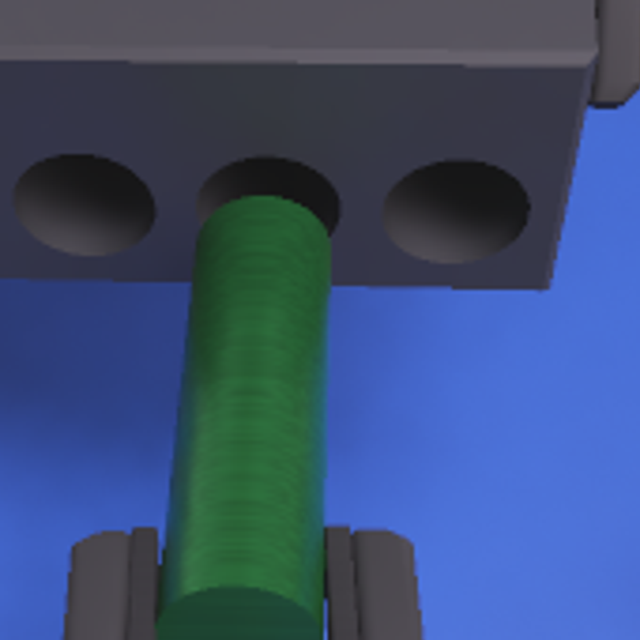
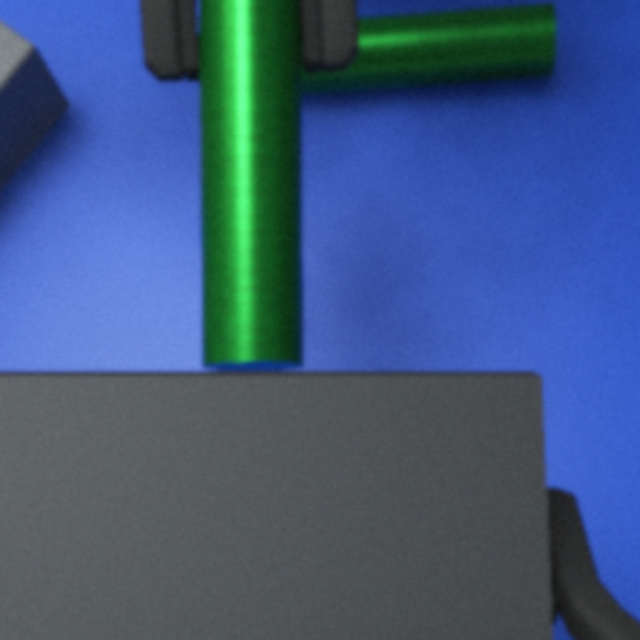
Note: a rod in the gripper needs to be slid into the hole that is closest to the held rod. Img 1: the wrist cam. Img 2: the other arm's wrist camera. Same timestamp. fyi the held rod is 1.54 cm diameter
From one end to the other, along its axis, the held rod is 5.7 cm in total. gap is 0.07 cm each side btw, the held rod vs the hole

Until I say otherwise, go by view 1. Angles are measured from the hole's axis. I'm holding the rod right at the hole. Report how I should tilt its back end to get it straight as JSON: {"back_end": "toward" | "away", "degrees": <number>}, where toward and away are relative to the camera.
{"back_end": "away", "degrees": 10.1}
